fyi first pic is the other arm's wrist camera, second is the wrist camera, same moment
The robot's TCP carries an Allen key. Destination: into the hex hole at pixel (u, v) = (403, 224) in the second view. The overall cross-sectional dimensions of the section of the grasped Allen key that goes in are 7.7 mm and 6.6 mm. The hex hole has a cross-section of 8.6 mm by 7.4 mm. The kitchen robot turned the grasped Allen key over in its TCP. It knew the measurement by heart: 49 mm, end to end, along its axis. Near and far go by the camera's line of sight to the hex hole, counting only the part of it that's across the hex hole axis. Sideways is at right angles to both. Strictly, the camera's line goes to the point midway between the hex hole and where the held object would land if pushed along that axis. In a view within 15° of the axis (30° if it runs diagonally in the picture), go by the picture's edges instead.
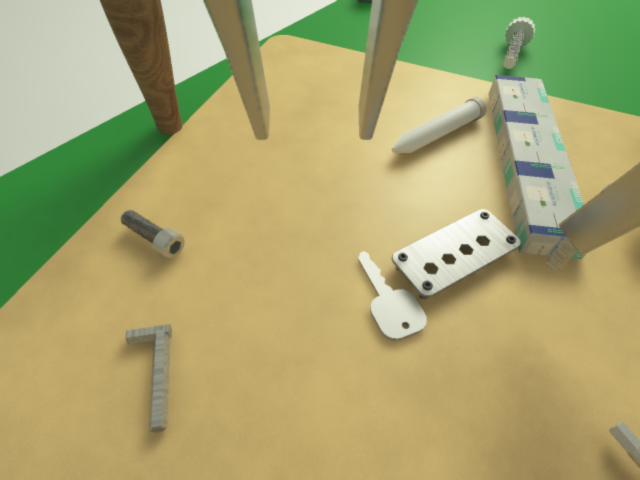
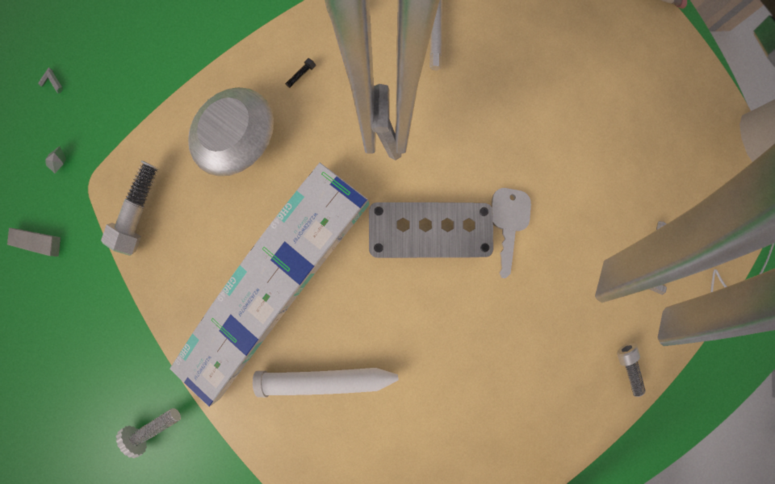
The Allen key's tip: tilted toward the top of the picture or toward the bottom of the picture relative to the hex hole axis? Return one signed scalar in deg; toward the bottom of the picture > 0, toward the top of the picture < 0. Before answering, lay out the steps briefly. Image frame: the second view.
Tip at (395, 153)
30 mm back along its center line: (386, 134)
If it were straight, that would be at (396, 133)
The difference has a component of 0.7 px toward the bottom of the picture
At about 2.03 px/mm, that's 0.7 / 2.03 = 0.3 mm
Its tail end leans asin(0.3 / 30) = 1° that way, so its tip points toward the top of the picture
Answer: -1

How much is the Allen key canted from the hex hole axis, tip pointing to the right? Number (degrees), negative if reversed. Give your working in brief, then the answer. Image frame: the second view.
Tip at (395, 153)
30 mm back along its center line: (386, 134)
If it were straight, that would be at (396, 133)
The difference has a component of 9.8 px to the left
At about 2.21 px/mm, that's 9.8 / 2.21 = 4.4 mm
Its tail end leans asin(4.4 / 30) = 8° that way, so its tip points to the right
Answer: +8

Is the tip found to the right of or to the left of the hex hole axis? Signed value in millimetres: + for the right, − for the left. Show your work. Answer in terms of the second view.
Tip at (395, 153), hex hole at (403, 224)
Gap along the axis ≈ 17.4 mm
Pushed straight in, it lands at (395, 163)
Its miss has a component of 7.8 px to the left
Scale that way ≈ 1.76 px/mm
Offset = 7.8 / 1.76 = 4.4 mm
Answer: -4.4

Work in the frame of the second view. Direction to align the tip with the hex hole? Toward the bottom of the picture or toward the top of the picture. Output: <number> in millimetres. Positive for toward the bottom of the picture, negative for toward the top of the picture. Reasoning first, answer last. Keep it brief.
Tip at (395, 153), hex hole at (403, 224)
Gap along the axis ≈ 17.4 mm
Pushed straight in, it lands at (395, 163)
Its miss has a component of 61.5 px toward the top of the picture
Scale that way ≈ 1.71 px/mm
Offset = 61.5 / 1.71 = 36.0 mm
Answer: +36.0

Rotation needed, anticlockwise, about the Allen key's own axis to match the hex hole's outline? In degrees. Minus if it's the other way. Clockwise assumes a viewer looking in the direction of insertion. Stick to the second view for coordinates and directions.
0

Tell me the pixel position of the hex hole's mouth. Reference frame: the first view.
(482, 240)

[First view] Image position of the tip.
(553, 265)

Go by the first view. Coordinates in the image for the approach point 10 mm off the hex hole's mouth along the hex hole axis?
(488, 229)

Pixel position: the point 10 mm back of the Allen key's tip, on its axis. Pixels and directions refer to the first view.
(564, 252)

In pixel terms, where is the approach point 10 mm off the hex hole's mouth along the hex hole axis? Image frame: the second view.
(403, 222)

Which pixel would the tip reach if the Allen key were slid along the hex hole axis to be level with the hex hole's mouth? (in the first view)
(538, 284)
